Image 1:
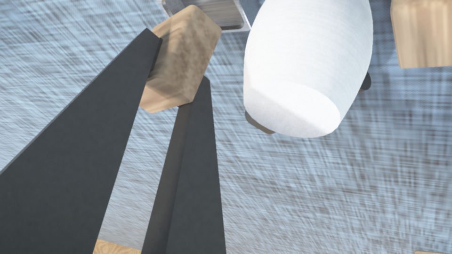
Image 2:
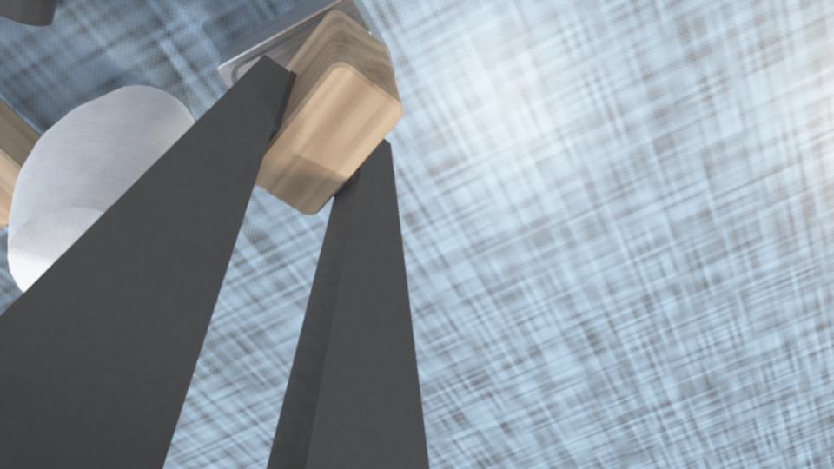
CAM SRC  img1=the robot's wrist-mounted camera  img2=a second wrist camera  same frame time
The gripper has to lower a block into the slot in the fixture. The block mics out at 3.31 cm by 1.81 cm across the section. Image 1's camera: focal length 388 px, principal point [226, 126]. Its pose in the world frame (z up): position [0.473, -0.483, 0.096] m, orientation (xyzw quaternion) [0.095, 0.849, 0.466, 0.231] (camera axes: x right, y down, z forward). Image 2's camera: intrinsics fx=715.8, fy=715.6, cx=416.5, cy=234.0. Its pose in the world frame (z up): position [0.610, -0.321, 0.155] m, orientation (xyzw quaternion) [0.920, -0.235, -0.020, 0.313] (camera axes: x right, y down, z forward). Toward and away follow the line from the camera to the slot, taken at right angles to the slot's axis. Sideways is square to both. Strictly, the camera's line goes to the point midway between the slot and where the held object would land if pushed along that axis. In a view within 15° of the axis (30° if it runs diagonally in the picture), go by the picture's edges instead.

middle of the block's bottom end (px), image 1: [187, 28]
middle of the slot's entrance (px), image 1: [202, 13]
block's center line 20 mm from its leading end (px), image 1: [170, 64]
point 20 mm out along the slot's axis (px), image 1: [186, 46]
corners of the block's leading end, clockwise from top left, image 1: [154, 28], [194, 3], [222, 29], [180, 49]
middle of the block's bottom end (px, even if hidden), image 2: [322, 79]
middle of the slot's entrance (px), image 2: [307, 73]
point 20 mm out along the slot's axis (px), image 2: [306, 107]
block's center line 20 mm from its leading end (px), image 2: [323, 111]
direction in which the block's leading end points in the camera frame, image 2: [-0.12, -0.55, 0.83]
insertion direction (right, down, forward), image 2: [-0.11, -0.59, 0.80]
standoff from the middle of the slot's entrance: 9.0 mm
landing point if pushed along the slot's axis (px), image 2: [322, 65]
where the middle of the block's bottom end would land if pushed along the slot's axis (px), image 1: [193, 14]
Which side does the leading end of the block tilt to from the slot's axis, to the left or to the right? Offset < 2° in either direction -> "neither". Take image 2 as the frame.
neither
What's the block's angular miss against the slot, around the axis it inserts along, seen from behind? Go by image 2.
22 degrees counterclockwise
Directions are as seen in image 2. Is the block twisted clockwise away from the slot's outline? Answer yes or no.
No
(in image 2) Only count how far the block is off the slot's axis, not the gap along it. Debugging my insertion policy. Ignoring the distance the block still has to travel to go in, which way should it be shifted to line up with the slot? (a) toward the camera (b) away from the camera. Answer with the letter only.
b
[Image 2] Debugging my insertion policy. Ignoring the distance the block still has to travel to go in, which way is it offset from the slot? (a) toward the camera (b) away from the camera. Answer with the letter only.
a
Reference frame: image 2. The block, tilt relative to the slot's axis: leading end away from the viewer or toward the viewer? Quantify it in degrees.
3° away
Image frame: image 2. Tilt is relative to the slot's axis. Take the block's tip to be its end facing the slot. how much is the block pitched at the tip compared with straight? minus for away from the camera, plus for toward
-3°
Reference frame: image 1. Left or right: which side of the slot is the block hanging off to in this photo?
left
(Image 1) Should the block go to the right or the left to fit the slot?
It should go to the right.
